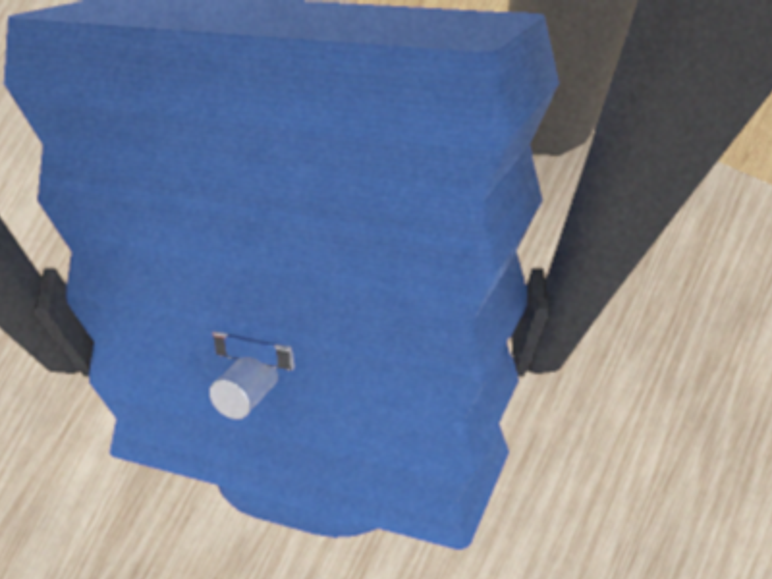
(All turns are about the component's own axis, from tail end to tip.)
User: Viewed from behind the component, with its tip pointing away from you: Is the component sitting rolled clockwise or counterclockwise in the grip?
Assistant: clockwise
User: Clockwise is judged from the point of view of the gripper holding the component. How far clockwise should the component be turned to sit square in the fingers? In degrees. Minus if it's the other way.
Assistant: -21
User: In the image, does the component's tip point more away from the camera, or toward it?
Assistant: away
